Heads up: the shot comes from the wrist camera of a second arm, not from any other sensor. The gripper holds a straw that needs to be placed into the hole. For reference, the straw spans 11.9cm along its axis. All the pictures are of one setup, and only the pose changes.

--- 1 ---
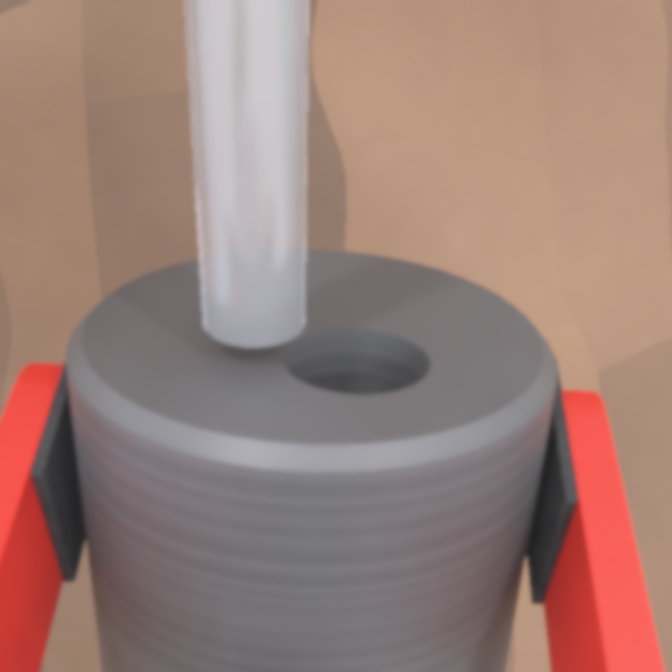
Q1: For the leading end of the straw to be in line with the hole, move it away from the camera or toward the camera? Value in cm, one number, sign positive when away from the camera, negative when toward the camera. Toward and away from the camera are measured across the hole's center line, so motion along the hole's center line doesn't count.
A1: -0.15

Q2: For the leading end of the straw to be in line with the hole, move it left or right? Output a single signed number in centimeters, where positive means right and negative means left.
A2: 1.07

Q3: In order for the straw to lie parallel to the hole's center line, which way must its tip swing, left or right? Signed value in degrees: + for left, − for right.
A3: 0.7

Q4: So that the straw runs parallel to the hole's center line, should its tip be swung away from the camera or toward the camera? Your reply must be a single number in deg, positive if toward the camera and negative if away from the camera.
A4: 5.6
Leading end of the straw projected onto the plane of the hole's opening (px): [254, 349]

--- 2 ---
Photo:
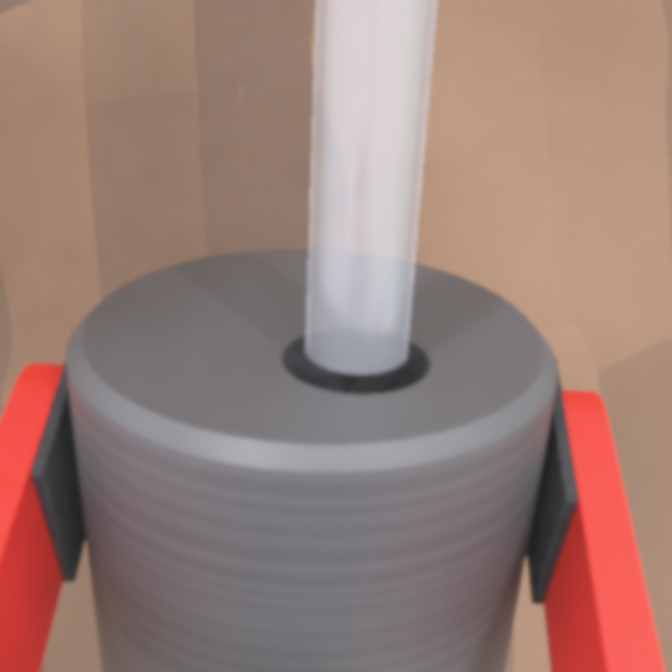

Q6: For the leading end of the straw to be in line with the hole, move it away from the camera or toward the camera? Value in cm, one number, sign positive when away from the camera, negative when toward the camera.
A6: 0.00

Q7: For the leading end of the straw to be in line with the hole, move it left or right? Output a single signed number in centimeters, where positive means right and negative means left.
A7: 0.00

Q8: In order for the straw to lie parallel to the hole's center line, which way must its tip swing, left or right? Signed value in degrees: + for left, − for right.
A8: 0.0

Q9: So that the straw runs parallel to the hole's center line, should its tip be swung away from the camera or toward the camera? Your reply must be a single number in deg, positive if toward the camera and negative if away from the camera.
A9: 0.0
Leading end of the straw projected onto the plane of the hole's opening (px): [355, 359]

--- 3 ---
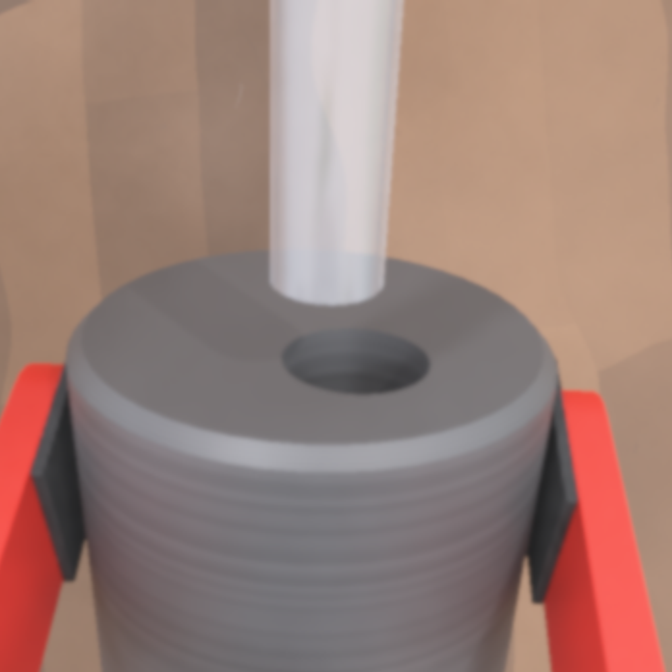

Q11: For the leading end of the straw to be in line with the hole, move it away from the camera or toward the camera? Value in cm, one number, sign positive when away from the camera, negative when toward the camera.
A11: 0.68

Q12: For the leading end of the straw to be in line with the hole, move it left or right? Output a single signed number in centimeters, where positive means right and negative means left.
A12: 0.32

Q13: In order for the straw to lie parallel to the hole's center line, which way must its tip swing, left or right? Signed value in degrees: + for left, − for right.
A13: 0.0

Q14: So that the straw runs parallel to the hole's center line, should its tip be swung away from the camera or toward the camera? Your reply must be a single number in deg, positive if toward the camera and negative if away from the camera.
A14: 2.2
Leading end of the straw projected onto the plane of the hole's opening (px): [322, 388]

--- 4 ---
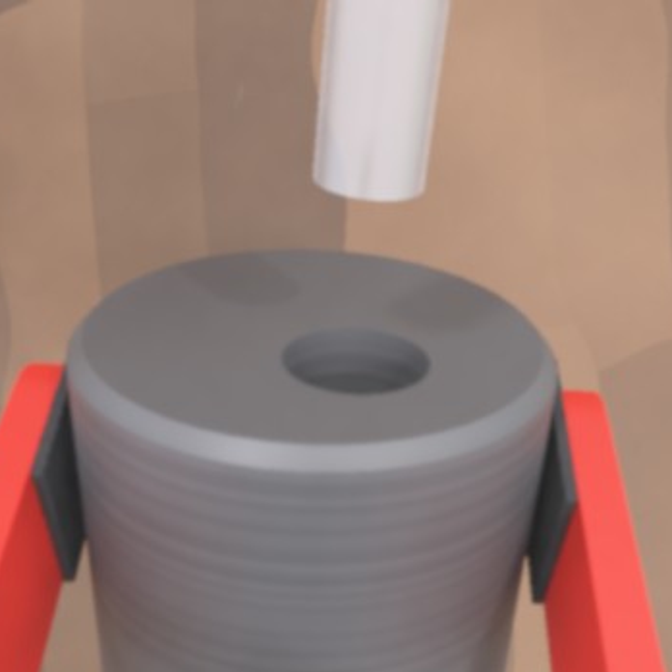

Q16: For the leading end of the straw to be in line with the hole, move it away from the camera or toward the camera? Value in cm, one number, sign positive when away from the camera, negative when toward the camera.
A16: 0.00

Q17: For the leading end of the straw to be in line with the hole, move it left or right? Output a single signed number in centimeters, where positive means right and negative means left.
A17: -0.02

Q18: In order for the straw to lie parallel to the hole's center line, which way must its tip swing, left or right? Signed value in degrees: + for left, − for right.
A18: -2.9

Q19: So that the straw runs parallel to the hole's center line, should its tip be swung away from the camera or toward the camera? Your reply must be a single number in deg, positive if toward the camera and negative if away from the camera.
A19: 0.3
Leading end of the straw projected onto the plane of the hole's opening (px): [358, 359]
